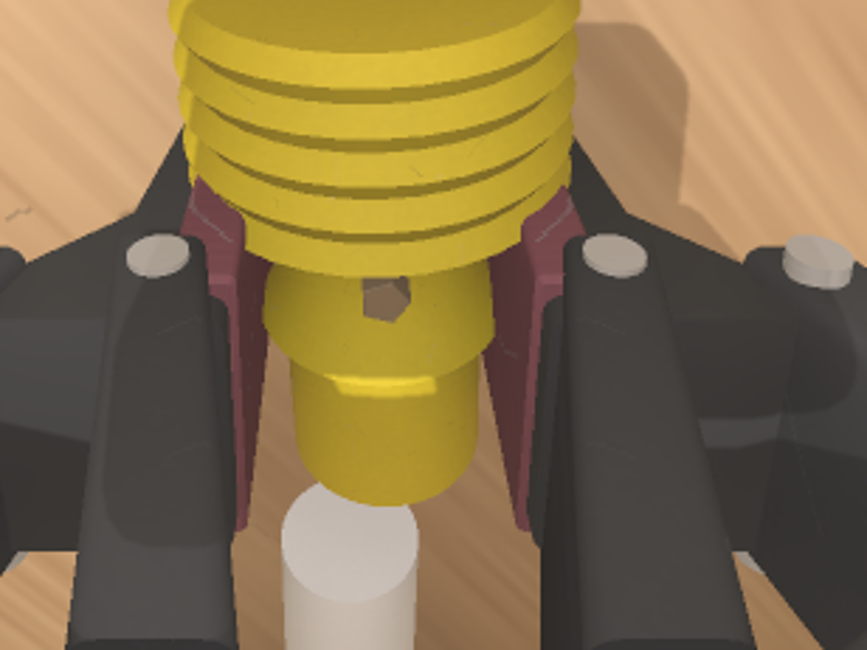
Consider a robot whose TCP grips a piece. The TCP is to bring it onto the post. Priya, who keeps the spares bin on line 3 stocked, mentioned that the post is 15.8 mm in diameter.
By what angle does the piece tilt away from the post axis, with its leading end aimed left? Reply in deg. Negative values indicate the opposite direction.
-2
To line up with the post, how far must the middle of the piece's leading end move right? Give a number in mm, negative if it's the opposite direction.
-3.9
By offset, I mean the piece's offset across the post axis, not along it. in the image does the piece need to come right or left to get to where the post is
left
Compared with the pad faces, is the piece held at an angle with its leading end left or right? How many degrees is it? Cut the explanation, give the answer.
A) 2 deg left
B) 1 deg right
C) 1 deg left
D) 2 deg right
D
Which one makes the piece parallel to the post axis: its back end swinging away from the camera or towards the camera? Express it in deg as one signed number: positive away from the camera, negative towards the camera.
0
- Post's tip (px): (349,535)
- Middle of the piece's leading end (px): (386,427)
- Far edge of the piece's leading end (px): (385,359)
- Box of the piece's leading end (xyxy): [295, 360, 477, 508]
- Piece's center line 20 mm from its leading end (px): (381,280)
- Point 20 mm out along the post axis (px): (350,403)
